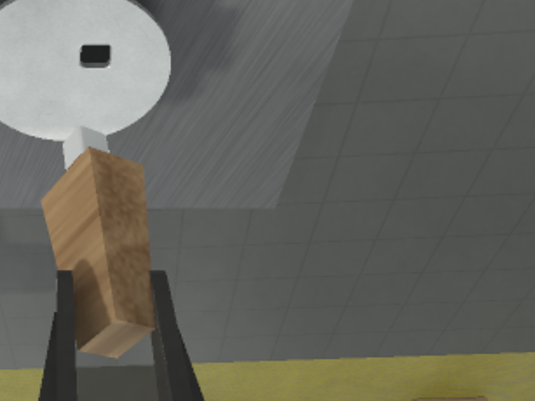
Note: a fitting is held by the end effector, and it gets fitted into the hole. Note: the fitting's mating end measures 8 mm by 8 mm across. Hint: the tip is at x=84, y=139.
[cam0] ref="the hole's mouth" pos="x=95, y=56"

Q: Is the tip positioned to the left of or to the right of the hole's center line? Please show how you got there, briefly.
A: Tip at x=84, y=139, hole at x=95, y=56
Gap along the axis ≈ 29.7 mm
Pushed straight in, it lands at x=79, y=57
Its miss has a component of 16.3 px left
Scale that way ≈ 3.7 px/mm
Offset = 16.3 / 3.7 = 4.4 mm
Answer: left
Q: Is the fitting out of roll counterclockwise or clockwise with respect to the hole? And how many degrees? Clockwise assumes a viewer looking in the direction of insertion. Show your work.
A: Across its tip, its midline runs from x=69, y=134 to x=98, y=144
Matched to the hole, that would run from x=66, y=140 to x=101, y=138
So it's rolled about 30° clockwise
Answer: clockwise, 30°
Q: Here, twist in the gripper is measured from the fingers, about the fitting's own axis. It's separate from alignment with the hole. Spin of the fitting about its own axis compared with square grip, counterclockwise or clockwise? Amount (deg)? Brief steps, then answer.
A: Across its tip, its midline runs from x=69, y=134 to x=98, y=144
Square in the fingers, that would run from x=66, y=140 to x=101, y=138
So it's rolled about 30° clockwise
Answer: clockwise, 30°
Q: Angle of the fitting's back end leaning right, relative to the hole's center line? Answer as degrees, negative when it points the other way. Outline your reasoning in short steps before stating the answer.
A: Tip at x=84, y=139
30 mm back along its center line: x=102, y=256
If it were straight, that would be at x=90, y=255
The difference has a component of 12.0 px right
At about 5.18 px/mm, that's 12.0 / 5.18 = 2.3 mm
Its back end leans asin(2.3 / 30) = 4° that way, so its tip points left
Answer: 4
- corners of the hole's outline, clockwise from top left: x=80, y=45, x=111, y=45, x=109, y=68, x=80, y=68
